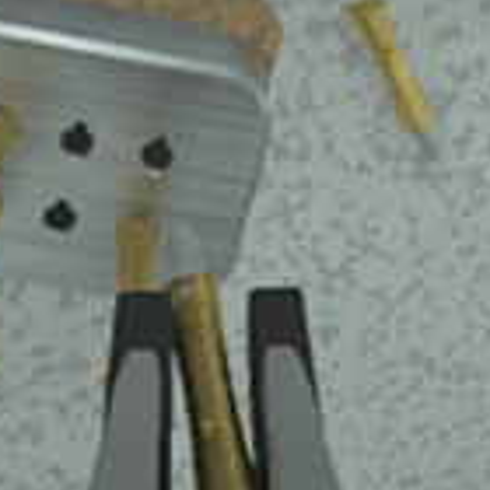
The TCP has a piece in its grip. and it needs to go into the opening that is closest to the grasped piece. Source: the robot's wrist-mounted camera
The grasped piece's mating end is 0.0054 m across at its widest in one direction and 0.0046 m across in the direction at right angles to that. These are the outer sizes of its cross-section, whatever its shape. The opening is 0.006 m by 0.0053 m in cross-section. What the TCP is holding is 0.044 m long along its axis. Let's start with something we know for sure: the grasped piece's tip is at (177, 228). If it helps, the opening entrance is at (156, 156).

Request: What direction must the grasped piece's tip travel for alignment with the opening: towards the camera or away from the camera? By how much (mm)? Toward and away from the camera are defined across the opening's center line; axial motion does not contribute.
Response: away, 0.8 mm
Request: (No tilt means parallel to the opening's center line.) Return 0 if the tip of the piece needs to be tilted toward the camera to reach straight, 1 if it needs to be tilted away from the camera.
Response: 1
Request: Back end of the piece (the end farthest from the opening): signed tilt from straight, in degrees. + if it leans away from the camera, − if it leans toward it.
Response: 9.4°
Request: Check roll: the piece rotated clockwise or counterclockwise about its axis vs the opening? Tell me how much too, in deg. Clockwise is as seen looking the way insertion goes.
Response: Can't tell exactly from this view: probably between 23.0 degrees counterclockwise and 51.0 degrees counterclockwise. I'd look again from closer, or from another side.
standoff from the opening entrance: 20.6 mm
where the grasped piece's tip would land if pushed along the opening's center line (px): (175, 152)
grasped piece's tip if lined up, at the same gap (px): (156, 234)
